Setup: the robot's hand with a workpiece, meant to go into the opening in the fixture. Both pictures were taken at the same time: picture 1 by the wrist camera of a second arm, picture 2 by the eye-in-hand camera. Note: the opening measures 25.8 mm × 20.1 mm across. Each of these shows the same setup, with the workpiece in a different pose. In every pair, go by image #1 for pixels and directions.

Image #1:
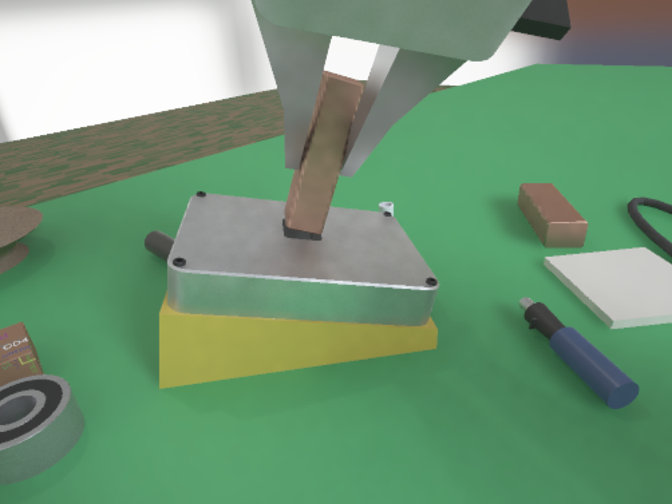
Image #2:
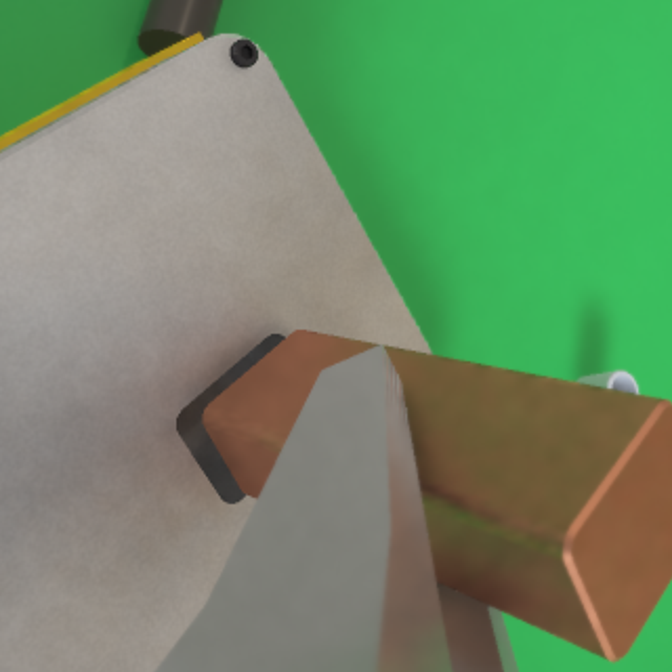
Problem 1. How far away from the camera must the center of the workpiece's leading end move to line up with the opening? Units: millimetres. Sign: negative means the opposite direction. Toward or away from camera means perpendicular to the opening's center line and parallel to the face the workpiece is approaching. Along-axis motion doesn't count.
-3
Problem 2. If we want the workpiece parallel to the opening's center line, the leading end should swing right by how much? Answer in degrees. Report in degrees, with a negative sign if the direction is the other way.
6
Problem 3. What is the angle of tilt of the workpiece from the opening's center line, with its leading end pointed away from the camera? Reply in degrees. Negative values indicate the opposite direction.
-1
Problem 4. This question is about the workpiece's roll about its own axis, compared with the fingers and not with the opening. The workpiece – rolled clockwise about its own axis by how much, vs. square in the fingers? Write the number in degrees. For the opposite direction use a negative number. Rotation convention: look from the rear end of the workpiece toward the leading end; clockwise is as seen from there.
-2
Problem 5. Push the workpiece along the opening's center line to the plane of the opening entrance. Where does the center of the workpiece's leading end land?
(301, 227)
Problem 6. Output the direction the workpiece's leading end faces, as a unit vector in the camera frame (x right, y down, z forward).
[-0.27, 0.86, 0.43]
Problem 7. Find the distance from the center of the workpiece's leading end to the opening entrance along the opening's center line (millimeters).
3 mm

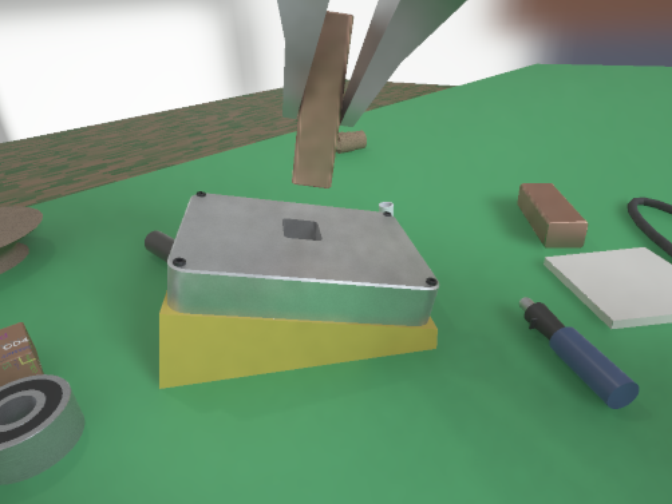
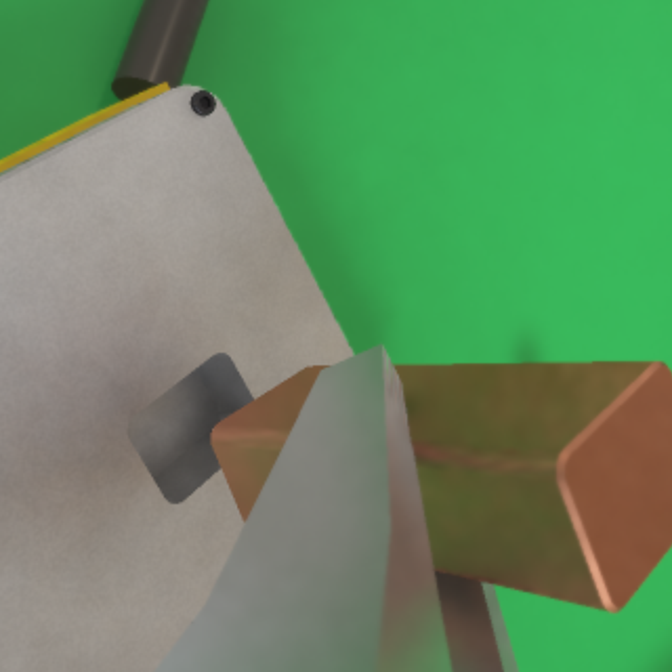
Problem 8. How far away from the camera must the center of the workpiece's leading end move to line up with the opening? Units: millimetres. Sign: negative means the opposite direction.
-1
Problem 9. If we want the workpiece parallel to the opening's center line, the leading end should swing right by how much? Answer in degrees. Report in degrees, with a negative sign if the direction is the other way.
-2
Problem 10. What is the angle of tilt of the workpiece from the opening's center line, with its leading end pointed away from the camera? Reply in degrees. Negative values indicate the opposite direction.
-1
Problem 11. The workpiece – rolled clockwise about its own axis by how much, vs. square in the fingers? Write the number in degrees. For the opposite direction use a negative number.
8
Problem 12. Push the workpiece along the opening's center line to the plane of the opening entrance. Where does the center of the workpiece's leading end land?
(304, 228)
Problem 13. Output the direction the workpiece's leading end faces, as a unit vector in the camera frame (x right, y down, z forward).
[-0.13, 0.89, 0.43]
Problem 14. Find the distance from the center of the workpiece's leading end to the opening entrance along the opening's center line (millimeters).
28 mm
